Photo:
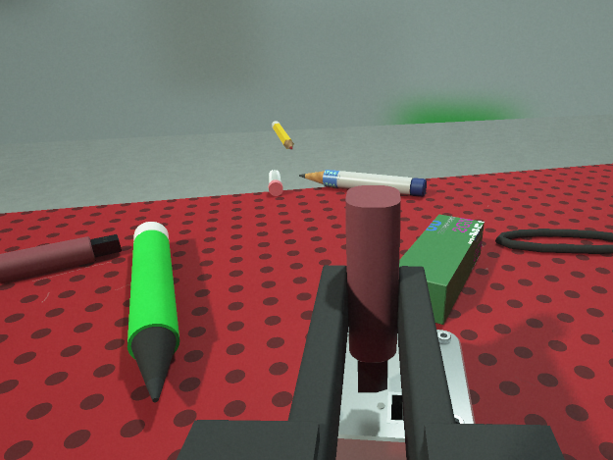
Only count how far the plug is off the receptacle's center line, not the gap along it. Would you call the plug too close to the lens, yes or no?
Yes
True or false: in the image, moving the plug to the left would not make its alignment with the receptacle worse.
False
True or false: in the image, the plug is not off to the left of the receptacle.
False
